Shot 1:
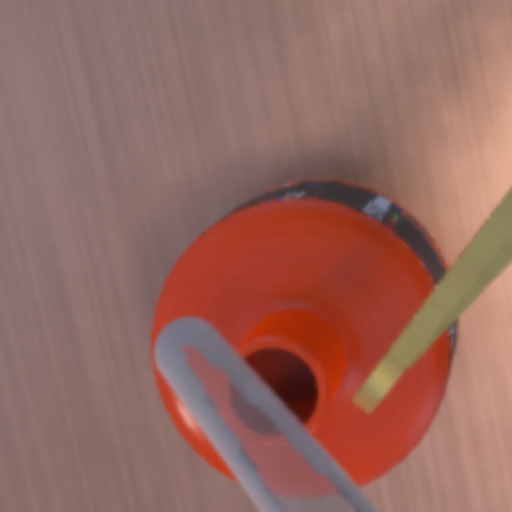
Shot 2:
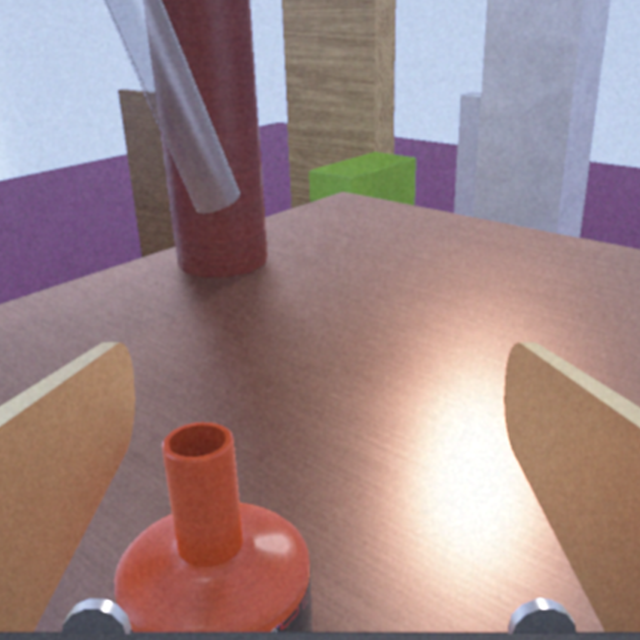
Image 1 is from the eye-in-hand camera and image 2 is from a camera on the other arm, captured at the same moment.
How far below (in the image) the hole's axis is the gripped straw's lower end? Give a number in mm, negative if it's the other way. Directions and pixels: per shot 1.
-15.4
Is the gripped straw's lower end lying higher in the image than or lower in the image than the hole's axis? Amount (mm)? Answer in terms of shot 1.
higher, 15.4 mm
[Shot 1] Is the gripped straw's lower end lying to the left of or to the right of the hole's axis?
left
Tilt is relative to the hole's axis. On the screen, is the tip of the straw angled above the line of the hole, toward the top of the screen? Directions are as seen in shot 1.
Yes
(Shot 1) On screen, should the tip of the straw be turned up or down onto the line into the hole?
down
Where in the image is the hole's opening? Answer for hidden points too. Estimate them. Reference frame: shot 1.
(273, 392)
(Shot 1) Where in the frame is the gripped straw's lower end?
(189, 352)
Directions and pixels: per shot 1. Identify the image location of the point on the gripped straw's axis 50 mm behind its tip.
(270, 452)
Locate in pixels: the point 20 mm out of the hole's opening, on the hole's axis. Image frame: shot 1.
(256, 417)
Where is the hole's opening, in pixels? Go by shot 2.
(197, 440)
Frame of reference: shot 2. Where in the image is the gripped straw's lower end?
(217, 201)
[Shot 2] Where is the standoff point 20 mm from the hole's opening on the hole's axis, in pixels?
(188, 364)
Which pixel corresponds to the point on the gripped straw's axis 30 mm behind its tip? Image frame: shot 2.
(147, 36)
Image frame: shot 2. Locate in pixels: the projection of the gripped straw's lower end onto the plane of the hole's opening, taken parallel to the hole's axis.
(242, 466)
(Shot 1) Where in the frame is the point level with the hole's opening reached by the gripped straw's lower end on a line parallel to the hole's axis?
(251, 288)
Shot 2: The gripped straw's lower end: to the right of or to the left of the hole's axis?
right
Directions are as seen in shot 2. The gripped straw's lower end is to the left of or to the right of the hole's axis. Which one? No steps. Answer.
right
